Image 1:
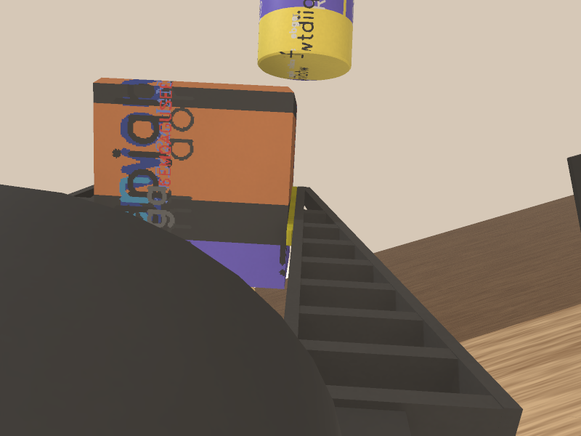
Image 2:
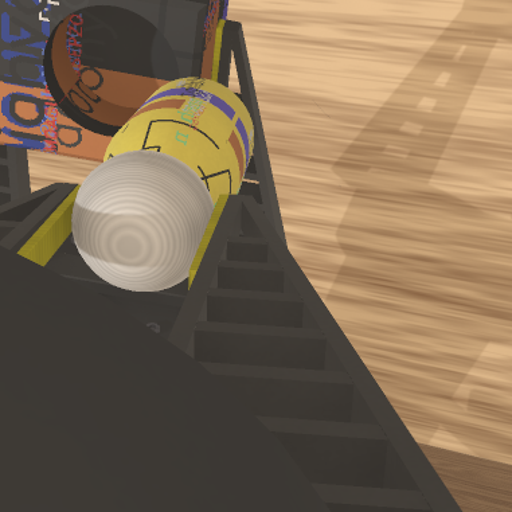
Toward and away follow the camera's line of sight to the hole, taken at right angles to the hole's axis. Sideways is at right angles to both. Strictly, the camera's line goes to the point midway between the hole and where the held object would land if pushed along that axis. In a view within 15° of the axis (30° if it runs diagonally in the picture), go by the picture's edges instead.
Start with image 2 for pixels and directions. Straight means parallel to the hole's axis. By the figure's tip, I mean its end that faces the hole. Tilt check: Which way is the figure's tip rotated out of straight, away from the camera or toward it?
The tip is rotated 8° away from the camera.
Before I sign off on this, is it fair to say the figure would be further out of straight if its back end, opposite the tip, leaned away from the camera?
No
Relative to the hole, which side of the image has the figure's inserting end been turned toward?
Right
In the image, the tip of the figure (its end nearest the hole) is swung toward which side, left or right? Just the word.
right
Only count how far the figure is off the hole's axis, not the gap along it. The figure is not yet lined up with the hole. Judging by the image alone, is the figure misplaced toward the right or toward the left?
Toward the right
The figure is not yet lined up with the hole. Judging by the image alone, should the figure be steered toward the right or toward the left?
Toward the left
